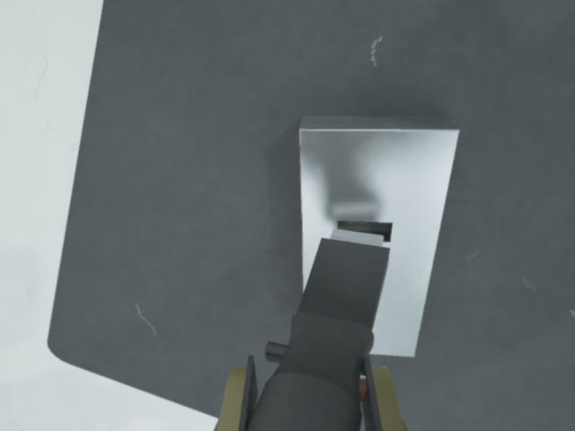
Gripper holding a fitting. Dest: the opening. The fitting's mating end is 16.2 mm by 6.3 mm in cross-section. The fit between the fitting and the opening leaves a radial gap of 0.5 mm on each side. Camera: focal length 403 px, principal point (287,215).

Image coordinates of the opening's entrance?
(364,231)
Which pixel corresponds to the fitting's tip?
(357,239)
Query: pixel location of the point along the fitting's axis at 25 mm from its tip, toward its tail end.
(343,292)
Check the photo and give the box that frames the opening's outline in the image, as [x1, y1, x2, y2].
[338, 221, 391, 241]
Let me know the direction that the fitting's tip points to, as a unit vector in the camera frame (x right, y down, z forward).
[0.30, -0.54, 0.79]
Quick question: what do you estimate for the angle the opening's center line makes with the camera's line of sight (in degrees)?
35
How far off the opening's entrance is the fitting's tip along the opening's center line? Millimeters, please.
5.5 mm
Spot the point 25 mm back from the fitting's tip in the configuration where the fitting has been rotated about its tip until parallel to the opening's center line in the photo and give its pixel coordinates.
(360,293)
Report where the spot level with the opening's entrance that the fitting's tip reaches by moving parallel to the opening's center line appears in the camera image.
(357,229)
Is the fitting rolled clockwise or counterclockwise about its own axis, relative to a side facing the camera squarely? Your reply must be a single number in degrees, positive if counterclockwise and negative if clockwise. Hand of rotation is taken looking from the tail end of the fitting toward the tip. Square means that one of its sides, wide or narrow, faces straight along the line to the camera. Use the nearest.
9
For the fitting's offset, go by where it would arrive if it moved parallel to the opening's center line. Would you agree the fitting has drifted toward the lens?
Yes
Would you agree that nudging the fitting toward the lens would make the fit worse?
Yes
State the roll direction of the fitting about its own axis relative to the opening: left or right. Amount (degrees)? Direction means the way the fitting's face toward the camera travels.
0 deg
